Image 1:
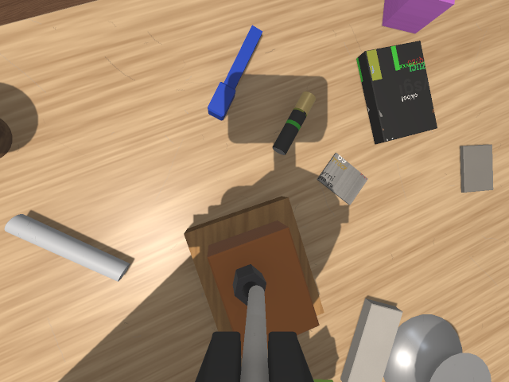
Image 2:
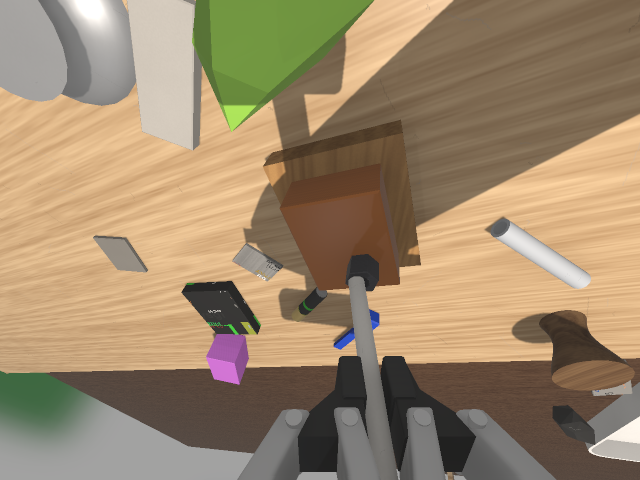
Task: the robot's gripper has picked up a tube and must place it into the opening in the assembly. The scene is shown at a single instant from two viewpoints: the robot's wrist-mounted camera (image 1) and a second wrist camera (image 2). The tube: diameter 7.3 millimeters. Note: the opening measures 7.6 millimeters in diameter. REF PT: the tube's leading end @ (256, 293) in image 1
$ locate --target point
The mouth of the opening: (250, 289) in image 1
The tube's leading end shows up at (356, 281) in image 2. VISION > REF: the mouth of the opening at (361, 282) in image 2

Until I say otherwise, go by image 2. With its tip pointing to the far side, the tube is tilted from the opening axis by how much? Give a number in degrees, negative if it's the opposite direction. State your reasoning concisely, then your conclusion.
If it were straight, the tube would be seen about 49° from end-on
It's seen about 51° from end-on
Its back end leans 51 - 49 = 2° to the far side, so its tip points to the near side
Answer: -2
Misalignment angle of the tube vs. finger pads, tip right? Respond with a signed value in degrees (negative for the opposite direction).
-1
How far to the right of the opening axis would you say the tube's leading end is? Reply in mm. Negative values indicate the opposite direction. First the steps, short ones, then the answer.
Tip at (356, 281), opening at (361, 282)
Gap along the axis ≈ 0.8 mm
Pushed straight in, it lands at (356, 280)
Its miss has a component of 5.5 px left
Scale that way ≈ 2.16 px/mm
Offset = 5.5 / 2.16 = 2.5 mm
Answer: -2.5
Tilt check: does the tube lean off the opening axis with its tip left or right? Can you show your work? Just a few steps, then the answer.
Tip at (356, 281)
50 mm back along its center line: (373, 397)
If it were straight, that would be at (345, 395)
The difference has a component of 27.8 px right
At about 3.04 px/mm, that's 27.8 / 3.04 = 9.1 mm
Its back end leans asin(9.1 / 50) = 10° that way, so its tip points left
Answer: left
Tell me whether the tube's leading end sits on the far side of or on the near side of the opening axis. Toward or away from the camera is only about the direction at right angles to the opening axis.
near side
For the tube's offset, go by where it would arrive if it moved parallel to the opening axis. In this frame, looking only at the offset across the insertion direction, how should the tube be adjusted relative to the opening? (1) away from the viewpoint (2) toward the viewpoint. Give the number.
1
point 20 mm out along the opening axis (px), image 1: (258, 313)
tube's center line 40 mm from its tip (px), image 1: (255, 357)
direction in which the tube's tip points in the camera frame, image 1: [0.02, -0.02, 1.00]
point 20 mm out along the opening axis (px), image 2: (358, 319)
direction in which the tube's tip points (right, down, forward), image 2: [-0.02, -0.67, 0.74]
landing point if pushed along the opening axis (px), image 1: (256, 292)
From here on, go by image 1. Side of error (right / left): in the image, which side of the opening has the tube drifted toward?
Right
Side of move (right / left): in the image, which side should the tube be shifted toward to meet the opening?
Left
